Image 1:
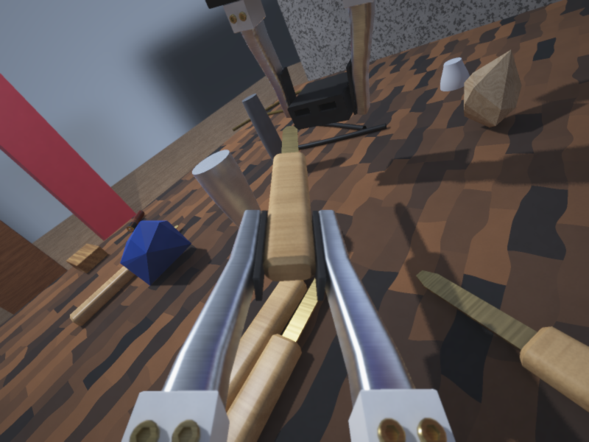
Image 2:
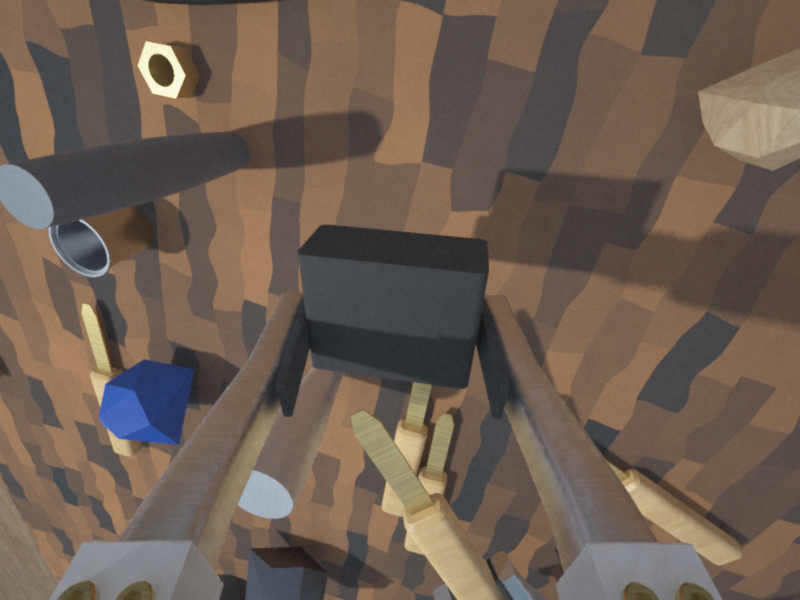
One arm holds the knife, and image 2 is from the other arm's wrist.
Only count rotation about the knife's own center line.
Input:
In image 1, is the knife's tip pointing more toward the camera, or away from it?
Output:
away

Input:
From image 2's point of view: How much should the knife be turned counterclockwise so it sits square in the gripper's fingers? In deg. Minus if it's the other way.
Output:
5.6

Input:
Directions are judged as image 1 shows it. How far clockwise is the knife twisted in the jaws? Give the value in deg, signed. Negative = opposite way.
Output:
-5.6
